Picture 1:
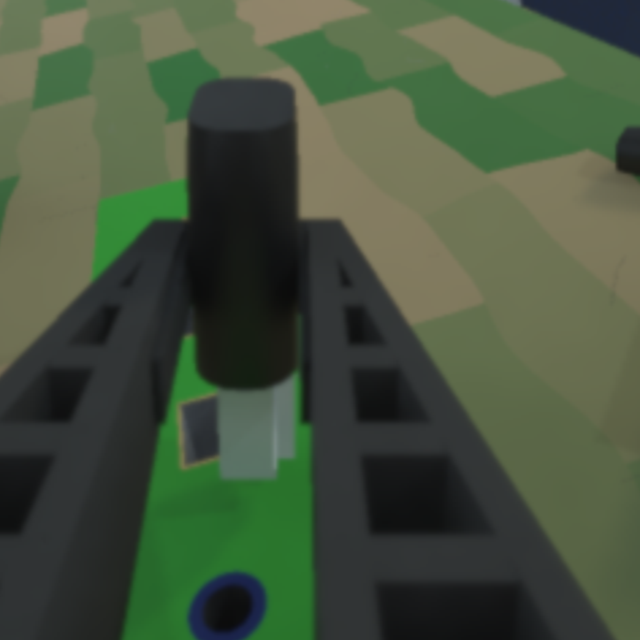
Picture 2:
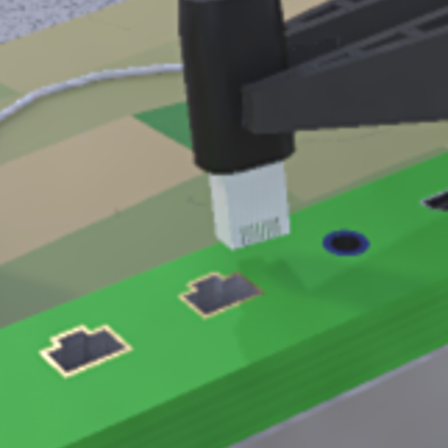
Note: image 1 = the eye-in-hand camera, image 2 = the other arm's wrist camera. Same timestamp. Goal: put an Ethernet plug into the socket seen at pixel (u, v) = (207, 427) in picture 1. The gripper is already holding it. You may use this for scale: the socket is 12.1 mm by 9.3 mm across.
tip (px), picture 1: (250, 445)
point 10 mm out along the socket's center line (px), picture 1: (190, 369)
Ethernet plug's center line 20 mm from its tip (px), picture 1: (247, 308)
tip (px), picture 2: (253, 236)
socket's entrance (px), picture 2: (221, 294)
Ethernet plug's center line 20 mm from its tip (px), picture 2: (242, 132)
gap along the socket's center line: 5.0 mm
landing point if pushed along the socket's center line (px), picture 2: (252, 258)
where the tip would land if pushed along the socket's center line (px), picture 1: (259, 475)
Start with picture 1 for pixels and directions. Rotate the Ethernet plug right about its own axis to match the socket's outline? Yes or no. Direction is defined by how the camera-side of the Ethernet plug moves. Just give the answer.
yes
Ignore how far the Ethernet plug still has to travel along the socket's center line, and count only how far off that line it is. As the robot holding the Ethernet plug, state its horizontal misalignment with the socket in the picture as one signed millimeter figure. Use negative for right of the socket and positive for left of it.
-4.8 mm
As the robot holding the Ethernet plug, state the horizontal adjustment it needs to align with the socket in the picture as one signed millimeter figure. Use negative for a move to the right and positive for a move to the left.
+4.8 mm
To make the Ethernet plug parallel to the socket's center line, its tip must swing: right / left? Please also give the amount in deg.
11.0° right
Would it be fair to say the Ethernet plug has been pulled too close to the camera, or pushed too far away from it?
pulled
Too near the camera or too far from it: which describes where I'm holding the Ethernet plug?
Too near the camera.
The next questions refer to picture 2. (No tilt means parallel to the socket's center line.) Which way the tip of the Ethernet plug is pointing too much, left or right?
It points too much to the right.
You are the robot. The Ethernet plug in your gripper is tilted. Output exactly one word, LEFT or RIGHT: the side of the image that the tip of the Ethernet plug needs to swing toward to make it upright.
LEFT
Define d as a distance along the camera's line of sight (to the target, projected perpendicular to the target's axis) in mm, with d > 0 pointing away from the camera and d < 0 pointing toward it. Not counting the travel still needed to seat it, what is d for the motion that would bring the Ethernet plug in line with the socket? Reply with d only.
-11.4
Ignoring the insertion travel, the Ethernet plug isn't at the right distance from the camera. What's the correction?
Bring it closer to the camera.
